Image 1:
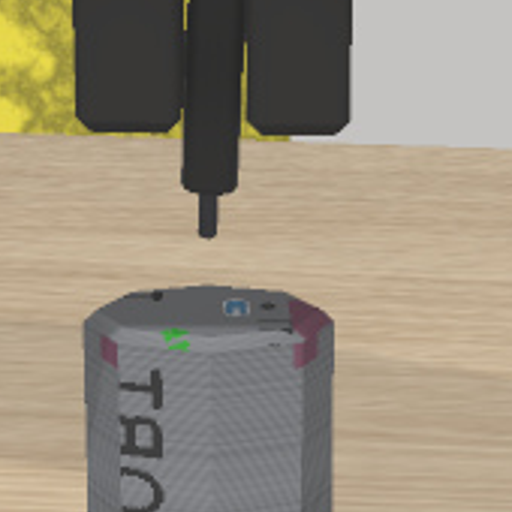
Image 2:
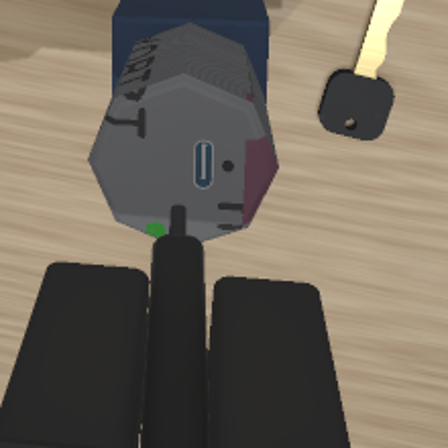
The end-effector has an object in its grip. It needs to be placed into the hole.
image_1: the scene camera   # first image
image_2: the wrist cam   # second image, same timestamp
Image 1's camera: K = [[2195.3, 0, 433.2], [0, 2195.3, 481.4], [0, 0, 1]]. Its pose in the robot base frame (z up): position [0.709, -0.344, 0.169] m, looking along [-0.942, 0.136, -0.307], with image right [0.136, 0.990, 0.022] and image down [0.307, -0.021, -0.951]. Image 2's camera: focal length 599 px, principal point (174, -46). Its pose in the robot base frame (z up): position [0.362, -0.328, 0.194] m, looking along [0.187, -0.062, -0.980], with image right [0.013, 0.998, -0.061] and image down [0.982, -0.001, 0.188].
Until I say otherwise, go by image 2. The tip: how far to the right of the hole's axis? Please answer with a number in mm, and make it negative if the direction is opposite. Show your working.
Tip at (177, 222), hole at (203, 164)
Gap along the axis ≈ 11.8 mm
Pushed straight in, it lands at (181, 180)
Its miss has a component of 21.2 px to the left
Scale that way ≈ 5.76 px/mm
Offset = 21.2 / 5.76 = 3.7 mm
So: -3.7

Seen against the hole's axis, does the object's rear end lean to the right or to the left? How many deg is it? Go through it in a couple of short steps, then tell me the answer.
Tip at (177, 222)
20 mm back along its center line: (175, 353)
If it were straight, that would be at (168, 325)
The difference has a component of 8.3 px to the right
At about 8.11 px/mm, that's 8.3 / 8.11 = 1.0 mm
Its rear end leans asin(1.0 / 20) = 3° that way, so its tip points to the left
So: 3° right

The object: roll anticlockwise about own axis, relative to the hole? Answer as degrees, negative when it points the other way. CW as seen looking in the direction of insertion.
-2

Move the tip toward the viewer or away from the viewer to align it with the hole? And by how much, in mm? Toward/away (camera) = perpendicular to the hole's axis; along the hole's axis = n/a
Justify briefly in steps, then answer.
Image 2: tip at (177, 222), hole at (203, 164)
Image 1: tip at (208, 226), hole at (236, 307)
Let g be the gap along the axis, d the offset away from image 2's camera, and s the offset to the right in image 2
s ≈ -3.7 mm
In image 2 it looks 8.7 mm out along the axis: 0.5 g + 0.86 d + 0.03 s = 8.7
In image 1 it looks 10.8 mm out along the axis: 0.97 g - 0.23 d = 10.8
Solving: g = 11.9 mm, d = 3.3 mm
So: 3.3 mm toward

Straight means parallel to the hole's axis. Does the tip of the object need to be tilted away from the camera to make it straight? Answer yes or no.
yes
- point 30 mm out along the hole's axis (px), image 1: (235, 85)
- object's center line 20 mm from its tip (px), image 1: (213, 83)
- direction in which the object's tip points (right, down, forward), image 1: [-0.09, 0.86, 0.51]
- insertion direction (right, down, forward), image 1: [-0.02, 0.95, 0.31]
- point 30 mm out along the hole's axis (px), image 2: (200, 293)
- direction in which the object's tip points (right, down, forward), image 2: [0.02, -0.41, 0.91]
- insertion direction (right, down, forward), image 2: [0.06, -0.19, 0.98]
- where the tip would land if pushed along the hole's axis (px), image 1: (208, 313)
